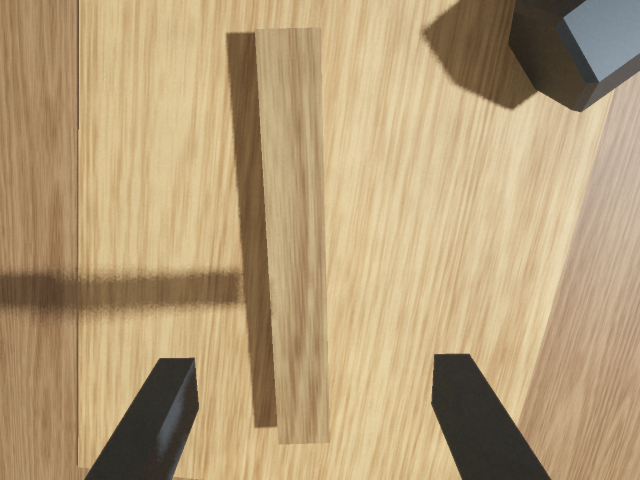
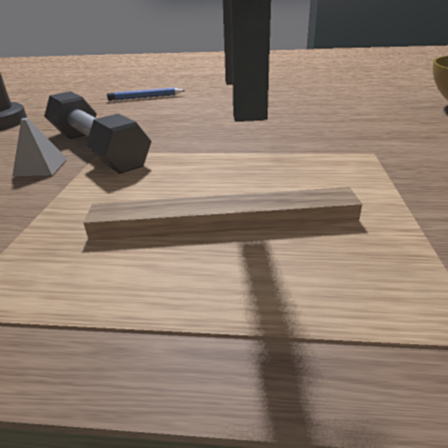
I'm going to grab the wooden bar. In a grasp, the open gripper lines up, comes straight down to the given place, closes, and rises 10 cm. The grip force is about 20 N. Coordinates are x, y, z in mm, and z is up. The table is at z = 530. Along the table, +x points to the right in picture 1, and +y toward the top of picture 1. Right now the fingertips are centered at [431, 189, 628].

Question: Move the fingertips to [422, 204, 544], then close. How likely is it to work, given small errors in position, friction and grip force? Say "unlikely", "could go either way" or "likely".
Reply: could go either way

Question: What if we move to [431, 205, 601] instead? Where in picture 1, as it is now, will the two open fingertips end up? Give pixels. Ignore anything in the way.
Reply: [210, 307] and [417, 304]

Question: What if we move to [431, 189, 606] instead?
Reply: [211, 350] and [418, 346]
